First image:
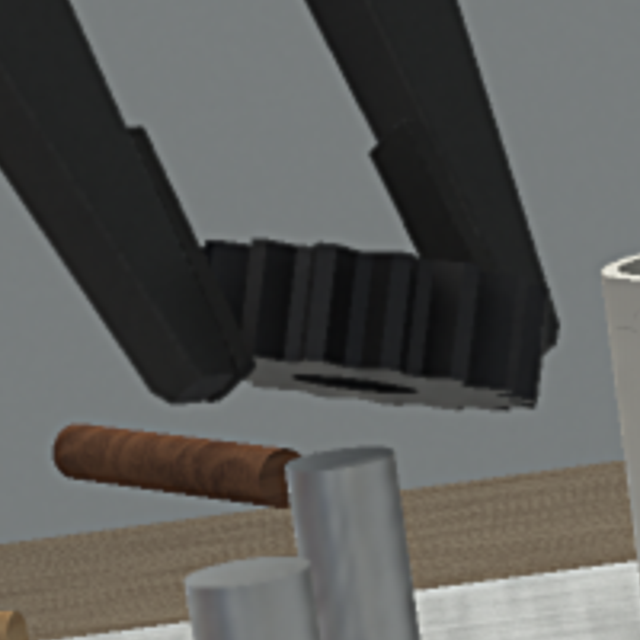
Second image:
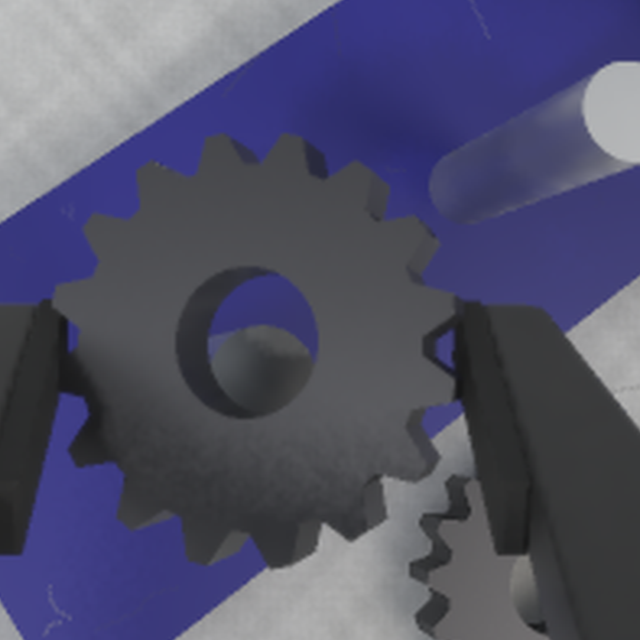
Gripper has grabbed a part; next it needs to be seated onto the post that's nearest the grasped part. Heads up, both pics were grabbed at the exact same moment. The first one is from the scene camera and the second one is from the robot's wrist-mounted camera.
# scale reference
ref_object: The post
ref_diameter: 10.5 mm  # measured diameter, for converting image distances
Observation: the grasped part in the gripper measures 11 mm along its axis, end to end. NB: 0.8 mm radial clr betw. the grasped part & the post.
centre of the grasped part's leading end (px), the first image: (354, 384)
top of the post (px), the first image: (339, 458)
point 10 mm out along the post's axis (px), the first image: (325, 356)
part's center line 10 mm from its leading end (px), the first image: (367, 279)
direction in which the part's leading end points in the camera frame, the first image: [-0.11, 0.99, -0.09]
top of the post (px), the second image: (262, 383)
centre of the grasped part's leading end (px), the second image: (273, 344)
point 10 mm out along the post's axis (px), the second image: (279, 383)
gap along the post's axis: 7.3 mm
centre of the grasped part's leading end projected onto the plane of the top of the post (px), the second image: (262, 346)
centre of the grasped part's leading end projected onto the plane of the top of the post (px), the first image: (365, 459)
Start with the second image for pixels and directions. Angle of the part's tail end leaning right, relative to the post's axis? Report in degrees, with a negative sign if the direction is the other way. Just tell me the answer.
-20.8
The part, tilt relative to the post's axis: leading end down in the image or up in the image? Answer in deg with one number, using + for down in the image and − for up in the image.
0.0
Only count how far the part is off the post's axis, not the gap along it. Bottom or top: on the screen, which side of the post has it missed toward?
top
